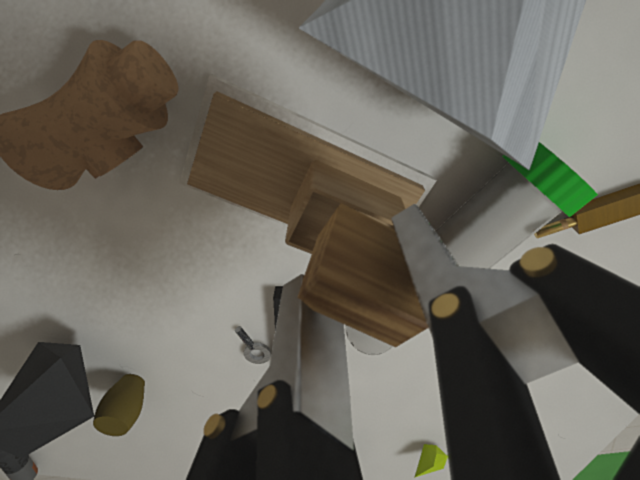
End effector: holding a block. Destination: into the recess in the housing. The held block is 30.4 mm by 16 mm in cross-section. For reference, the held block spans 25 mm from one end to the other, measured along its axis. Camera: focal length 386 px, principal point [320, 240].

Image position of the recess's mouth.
[348, 237]
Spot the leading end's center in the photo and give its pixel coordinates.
[376, 240]
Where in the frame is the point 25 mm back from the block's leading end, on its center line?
[360, 315]
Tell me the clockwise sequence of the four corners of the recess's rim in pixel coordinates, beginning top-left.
[313, 191], [410, 232], [379, 277], [288, 241]
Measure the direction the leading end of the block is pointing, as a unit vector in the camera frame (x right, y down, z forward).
[0.25, -0.73, 0.63]
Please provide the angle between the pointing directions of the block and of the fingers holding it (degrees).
22 degrees
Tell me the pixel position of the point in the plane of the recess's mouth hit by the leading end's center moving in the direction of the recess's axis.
[372, 217]
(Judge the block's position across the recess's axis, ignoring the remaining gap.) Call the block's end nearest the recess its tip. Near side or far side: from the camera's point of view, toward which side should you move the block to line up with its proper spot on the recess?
Far side
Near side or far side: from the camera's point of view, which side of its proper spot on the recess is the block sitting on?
Near side
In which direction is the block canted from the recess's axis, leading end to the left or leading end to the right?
right
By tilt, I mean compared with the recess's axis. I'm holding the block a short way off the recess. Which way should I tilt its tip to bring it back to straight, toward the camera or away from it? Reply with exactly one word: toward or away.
away
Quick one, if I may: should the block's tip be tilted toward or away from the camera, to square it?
Away
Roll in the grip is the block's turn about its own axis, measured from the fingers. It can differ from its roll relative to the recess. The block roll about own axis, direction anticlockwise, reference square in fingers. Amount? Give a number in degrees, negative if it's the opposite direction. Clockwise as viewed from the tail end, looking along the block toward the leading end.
29
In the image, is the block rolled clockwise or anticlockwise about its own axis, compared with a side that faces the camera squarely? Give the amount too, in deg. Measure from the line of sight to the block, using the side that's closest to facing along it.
clockwise, 21 degrees
